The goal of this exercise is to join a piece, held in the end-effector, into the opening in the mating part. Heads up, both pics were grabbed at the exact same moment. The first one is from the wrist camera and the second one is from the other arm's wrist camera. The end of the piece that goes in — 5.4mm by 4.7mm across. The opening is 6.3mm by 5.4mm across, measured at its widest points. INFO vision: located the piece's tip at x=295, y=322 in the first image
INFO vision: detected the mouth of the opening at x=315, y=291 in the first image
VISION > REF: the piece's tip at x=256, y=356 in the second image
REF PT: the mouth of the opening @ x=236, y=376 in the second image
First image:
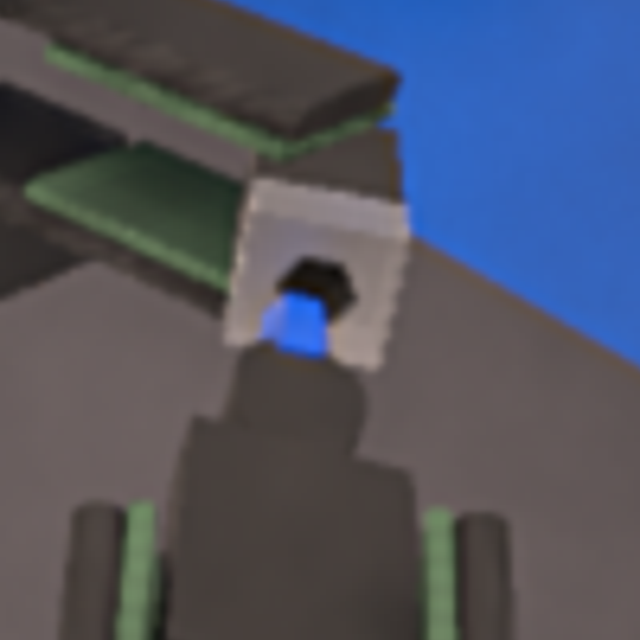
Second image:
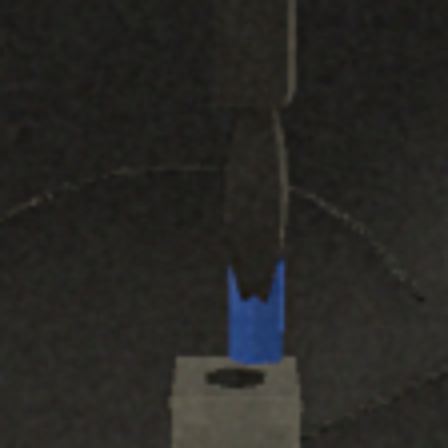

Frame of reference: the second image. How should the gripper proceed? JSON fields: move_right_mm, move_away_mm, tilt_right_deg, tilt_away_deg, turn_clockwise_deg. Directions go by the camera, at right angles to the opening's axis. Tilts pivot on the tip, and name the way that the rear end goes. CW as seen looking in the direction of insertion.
{"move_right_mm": -1.9, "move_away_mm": 1.2, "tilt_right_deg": 0, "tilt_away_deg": 0, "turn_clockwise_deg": -5}
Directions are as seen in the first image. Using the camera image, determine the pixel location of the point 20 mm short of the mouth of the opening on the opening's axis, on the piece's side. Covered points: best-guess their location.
x=315, y=416
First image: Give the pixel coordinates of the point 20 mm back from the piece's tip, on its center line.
x=291, y=452
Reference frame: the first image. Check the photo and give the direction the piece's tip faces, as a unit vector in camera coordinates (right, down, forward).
[0.02, -0.48, 0.88]
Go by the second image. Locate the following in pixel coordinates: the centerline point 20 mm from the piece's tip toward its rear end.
x=257, y=137
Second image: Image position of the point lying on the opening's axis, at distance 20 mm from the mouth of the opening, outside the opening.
x=236, y=162
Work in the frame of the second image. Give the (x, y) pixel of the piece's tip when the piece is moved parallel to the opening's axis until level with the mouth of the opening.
x=256, y=381
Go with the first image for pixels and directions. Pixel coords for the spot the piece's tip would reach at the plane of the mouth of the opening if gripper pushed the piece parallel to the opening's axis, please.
x=295, y=309
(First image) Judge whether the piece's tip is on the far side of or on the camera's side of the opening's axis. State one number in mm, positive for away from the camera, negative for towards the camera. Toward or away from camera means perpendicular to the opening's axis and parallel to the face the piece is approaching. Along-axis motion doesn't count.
1.6
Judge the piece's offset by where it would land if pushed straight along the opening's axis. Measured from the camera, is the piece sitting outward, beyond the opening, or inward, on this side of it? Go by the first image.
Outward
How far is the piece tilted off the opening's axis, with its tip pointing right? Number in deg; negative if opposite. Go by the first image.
0.0
